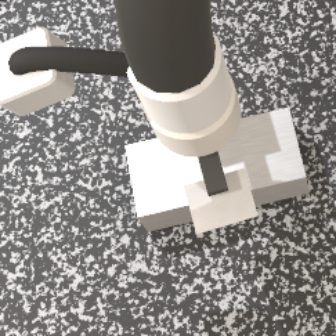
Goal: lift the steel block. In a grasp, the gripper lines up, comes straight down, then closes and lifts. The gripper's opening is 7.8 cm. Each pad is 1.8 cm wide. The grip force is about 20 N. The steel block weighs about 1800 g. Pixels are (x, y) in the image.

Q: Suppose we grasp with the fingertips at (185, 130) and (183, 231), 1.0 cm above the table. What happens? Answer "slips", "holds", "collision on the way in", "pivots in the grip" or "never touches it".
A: pivots in the grip
